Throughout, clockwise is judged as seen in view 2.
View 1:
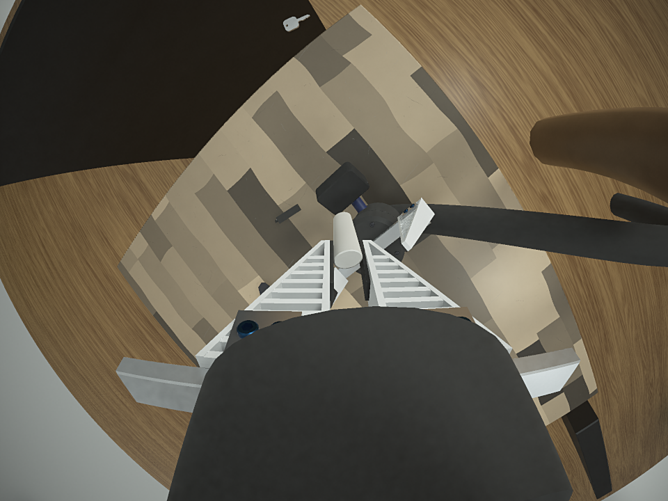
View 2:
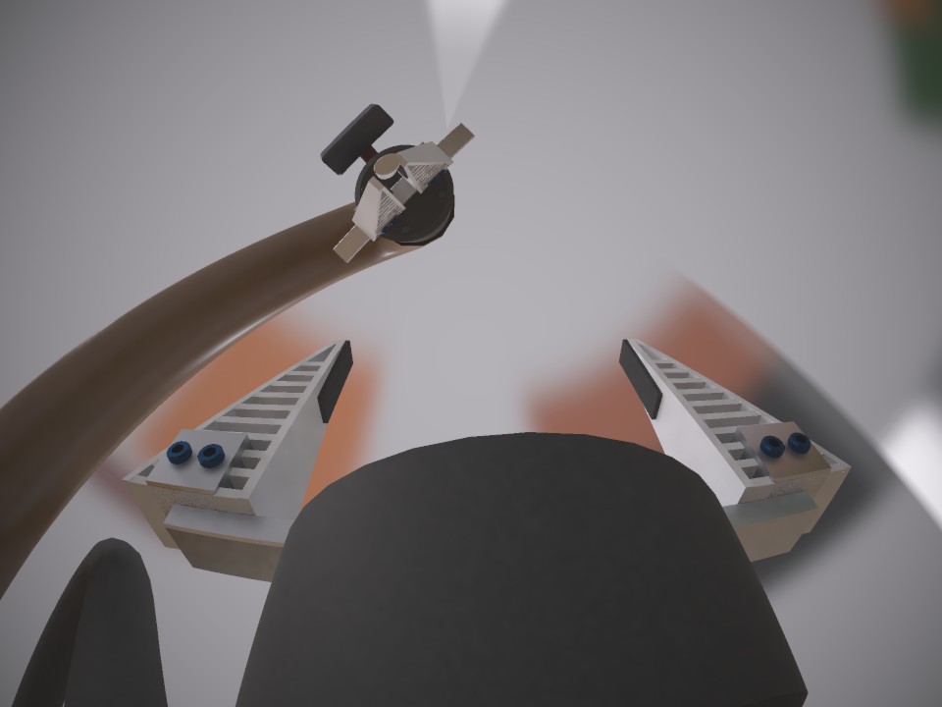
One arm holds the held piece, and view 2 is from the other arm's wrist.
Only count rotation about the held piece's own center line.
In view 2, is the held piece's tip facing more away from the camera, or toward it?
toward
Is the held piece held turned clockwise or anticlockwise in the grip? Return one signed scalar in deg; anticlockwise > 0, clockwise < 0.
-16
